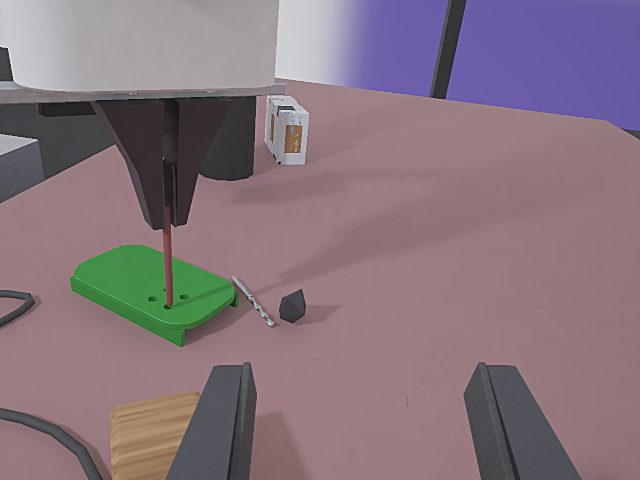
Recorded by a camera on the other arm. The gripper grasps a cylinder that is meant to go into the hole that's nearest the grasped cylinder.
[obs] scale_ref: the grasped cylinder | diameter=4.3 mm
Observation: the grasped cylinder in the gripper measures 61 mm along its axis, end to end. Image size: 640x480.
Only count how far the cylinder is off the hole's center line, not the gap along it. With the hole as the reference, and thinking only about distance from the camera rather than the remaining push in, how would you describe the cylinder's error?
Closer to the camera than the target
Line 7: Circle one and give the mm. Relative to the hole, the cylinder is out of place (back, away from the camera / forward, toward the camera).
Forward, toward the camera, 1.6 mm
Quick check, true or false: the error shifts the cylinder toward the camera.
True
